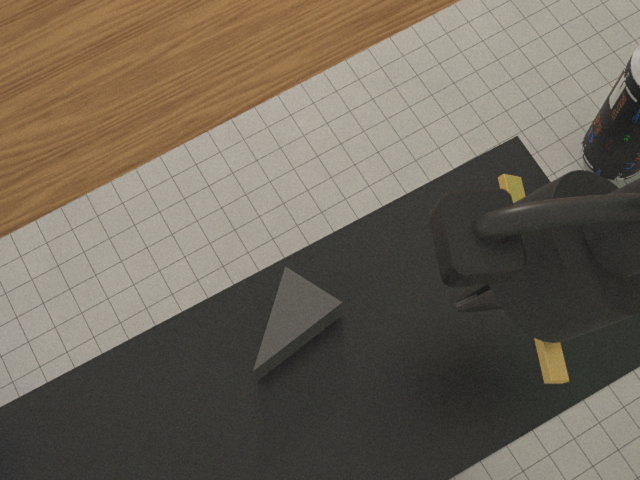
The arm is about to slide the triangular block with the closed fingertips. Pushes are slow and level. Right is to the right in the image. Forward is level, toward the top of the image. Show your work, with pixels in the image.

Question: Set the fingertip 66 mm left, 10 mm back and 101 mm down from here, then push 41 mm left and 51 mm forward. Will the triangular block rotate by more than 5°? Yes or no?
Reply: Center of mass: (295, 318)
Path: (358, 357) to (304, 292)
Looking along the push, its line passes 20 mm right of the center of mass.
Pushing on the right turns it counterclockwise.
Answer: Yes
